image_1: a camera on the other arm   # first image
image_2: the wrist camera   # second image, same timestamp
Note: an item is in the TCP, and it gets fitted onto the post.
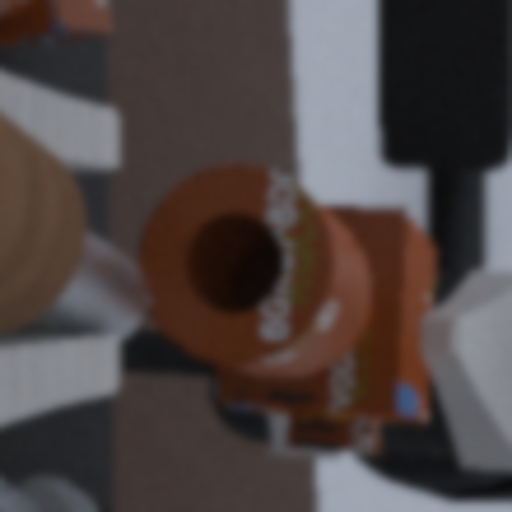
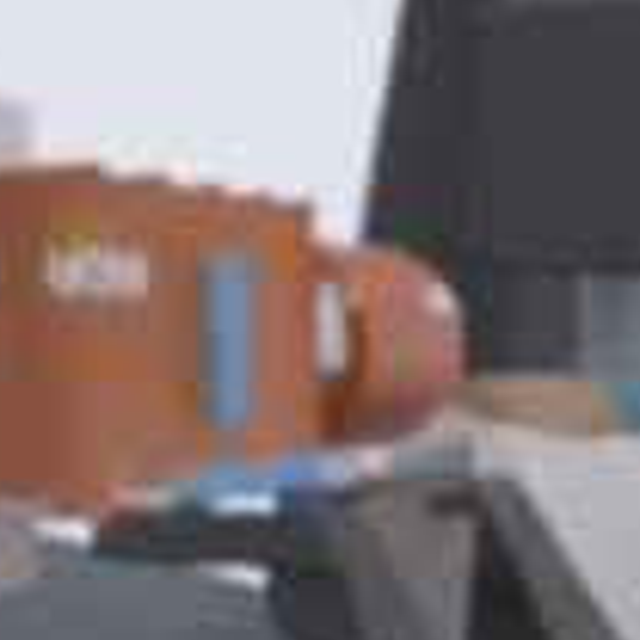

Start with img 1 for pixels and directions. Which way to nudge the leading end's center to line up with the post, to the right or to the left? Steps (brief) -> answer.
Leading end at x=234, y=263, post at x=106, y=301
Gap along the axis ≈ 3.5 mm
Pushed straight on, it lands at x=226, y=256
Its miss has a component of 119.6 px to the right
Scale that way ≈ 10.57 px/mm
Offset = 119.6 / 10.57 = 11.3 mm
Answer: Left
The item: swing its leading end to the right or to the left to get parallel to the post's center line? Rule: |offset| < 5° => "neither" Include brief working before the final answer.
Leading end at x=234, y=263
50 mm back along its center line: x=320, y=311
If it were straight, that would be at x=318, y=337
The difference has a component of 2.2 px to the right
At about 8.12 px/mm, that's 2.2 / 8.12 = 0.3 mm
Its back end leans asin(0.3 / 50) = 0° that way
Answer: neither
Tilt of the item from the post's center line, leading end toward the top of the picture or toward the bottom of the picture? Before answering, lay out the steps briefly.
Leading end at x=234, y=263
50 mm back along its center line: x=320, y=311
If it were straight, that would be at x=318, y=337
The difference has a component of 25.7 px toward the top of the picture
At about 8.09 px/mm, that's 25.7 / 8.09 = 3.2 mm
Its back end leans asin(3.2 / 50) = 4° that way, so its leading end points toward the bottom of the picture
Answer: Down
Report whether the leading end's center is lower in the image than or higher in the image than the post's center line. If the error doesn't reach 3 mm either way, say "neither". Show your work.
Leading end at x=234, y=263, post at x=106, y=301
Gap along the axis ≈ 3.5 mm
Pushed straight on, it lands at x=226, y=256
Its miss has a component of 40.0 px toward the top of the picture
Scale that way ≈ 10.72 px/mm
Offset = 40.0 / 10.72 = 3.7 mm
Answer: Higher
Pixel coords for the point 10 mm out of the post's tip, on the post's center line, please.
x=135, y=317
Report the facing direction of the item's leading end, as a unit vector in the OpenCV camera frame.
[-0.26, -0.12, -0.96]
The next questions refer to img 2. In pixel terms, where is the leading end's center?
x=366, y=347
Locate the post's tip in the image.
x=337, y=461
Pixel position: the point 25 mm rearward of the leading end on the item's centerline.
x=262, y=346
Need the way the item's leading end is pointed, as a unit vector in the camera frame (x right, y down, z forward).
[0.45, 0.00, 0.89]
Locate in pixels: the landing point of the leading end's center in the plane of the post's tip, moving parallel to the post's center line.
x=381, y=347
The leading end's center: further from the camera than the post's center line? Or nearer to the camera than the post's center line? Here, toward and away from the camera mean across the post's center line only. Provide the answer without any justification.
Nearer
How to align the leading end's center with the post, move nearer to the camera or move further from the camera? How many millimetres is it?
5.2 mm further
